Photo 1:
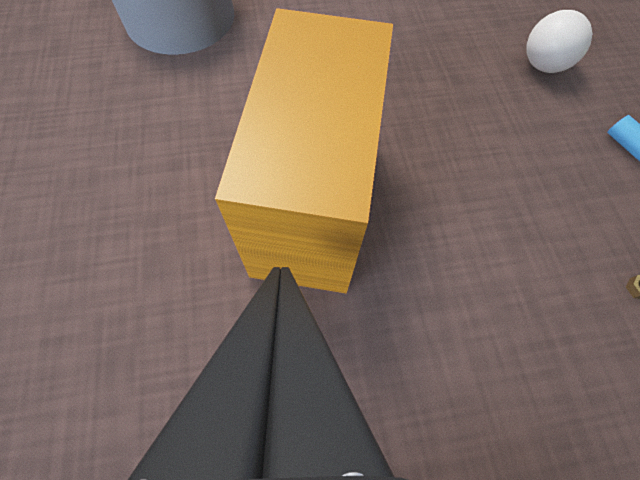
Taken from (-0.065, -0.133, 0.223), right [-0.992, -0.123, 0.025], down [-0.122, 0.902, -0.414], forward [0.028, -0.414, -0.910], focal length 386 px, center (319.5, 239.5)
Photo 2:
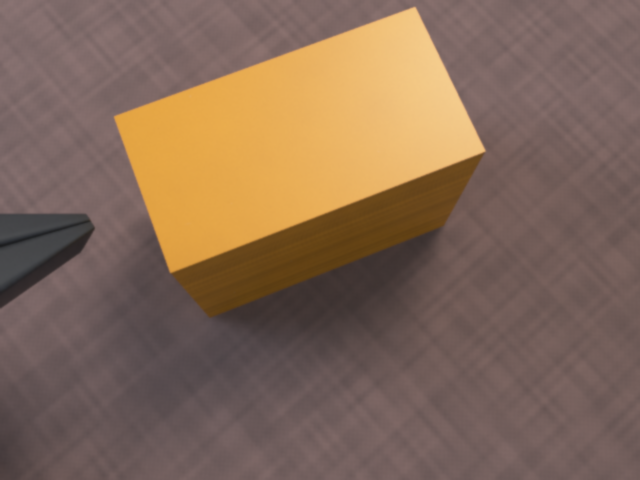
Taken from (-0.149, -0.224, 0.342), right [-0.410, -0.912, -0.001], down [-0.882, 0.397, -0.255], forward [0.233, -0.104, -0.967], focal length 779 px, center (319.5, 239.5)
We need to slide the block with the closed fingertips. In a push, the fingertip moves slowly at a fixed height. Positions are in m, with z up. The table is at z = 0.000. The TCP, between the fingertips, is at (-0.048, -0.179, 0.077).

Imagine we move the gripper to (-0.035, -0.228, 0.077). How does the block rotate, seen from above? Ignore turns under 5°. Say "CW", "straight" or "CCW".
CW
